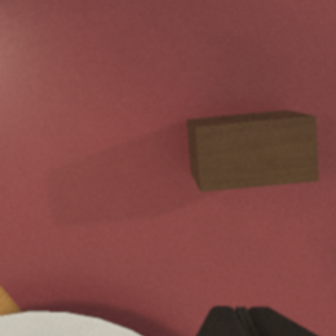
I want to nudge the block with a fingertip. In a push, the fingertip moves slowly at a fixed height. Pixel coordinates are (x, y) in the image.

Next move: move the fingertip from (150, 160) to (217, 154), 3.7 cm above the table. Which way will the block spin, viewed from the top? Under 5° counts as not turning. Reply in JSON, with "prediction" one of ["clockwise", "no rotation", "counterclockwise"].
{"prediction": "no rotation"}

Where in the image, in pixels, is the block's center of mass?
(246, 147)
